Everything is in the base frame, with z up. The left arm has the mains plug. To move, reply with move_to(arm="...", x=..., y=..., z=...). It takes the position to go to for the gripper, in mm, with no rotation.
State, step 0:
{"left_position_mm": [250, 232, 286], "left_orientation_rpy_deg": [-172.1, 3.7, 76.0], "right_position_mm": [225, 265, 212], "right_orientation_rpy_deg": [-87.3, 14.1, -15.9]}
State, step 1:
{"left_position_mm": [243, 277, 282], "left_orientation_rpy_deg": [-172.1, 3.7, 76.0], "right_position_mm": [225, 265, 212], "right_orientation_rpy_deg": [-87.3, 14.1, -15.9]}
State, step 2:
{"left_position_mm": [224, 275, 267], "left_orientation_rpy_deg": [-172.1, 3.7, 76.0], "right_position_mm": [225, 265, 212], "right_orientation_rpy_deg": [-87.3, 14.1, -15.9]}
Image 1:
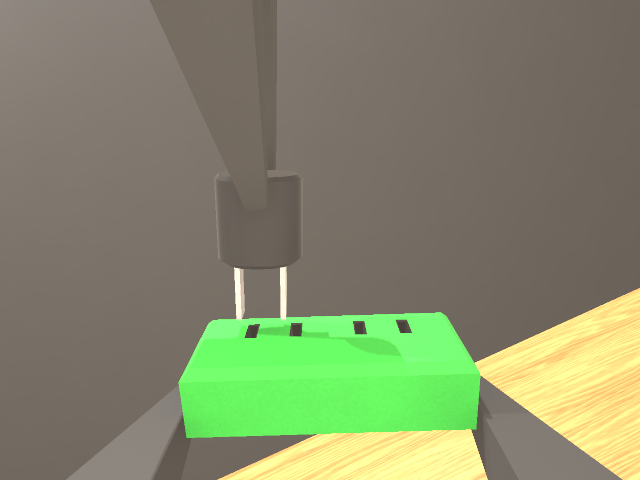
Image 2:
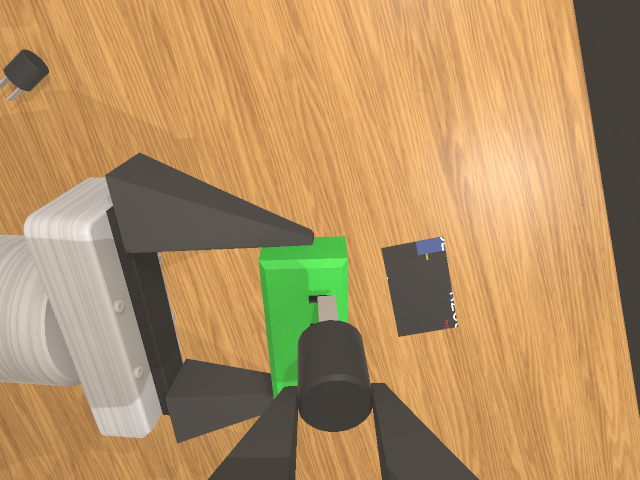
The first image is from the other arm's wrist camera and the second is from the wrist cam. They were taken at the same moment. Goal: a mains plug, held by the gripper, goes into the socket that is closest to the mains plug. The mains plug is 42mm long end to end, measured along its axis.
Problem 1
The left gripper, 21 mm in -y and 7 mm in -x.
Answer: move_to(arm="left", x=217, y=254, z=267)
